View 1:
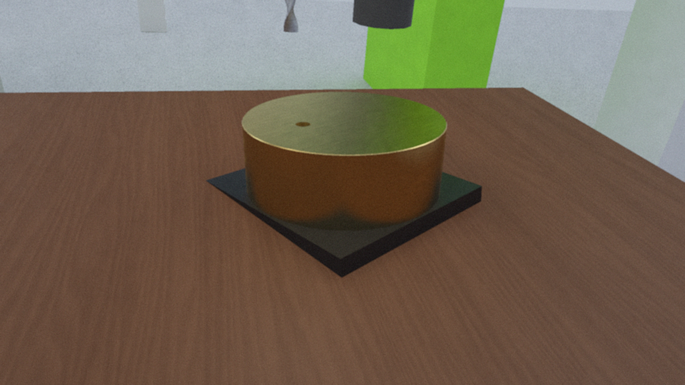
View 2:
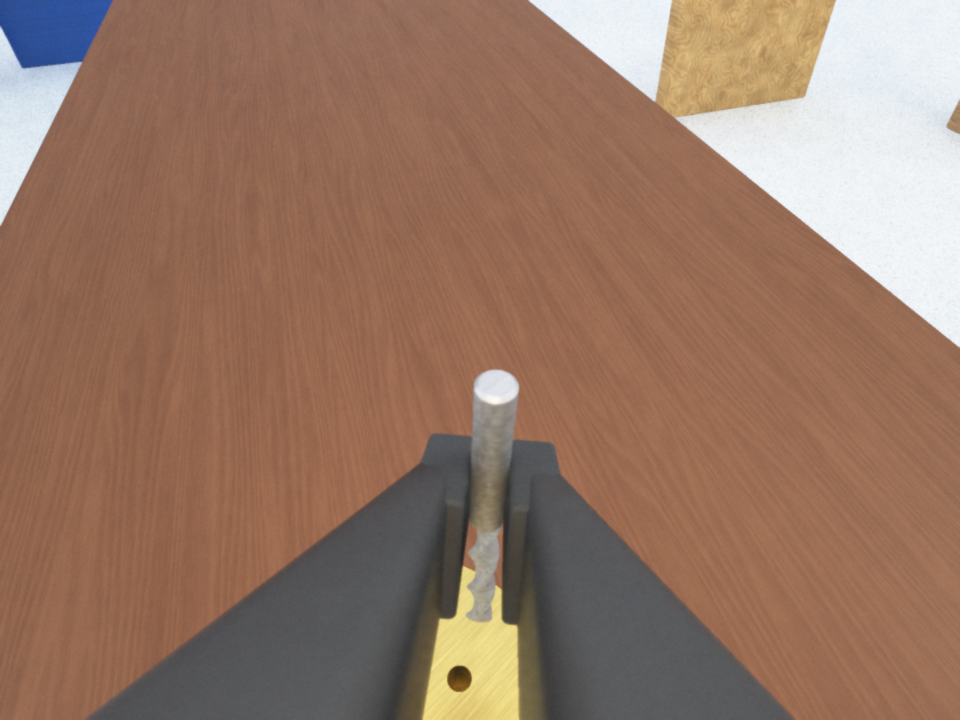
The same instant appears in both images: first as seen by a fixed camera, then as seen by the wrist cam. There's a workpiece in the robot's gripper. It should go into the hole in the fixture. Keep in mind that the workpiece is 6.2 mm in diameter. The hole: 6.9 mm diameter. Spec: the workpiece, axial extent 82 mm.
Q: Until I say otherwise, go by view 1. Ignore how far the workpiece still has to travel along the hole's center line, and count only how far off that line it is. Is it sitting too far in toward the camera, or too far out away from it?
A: Too far in toward the camera
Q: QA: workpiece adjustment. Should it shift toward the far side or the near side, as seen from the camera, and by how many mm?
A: Far side, 1 mm
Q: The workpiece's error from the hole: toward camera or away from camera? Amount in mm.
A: Toward camera, 1 mm.
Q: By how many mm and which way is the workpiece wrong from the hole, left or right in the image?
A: 4 mm left
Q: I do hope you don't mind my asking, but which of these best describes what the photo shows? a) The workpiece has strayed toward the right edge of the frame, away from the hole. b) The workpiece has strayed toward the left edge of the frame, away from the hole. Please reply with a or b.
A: b
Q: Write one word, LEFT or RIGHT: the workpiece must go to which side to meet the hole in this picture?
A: RIGHT
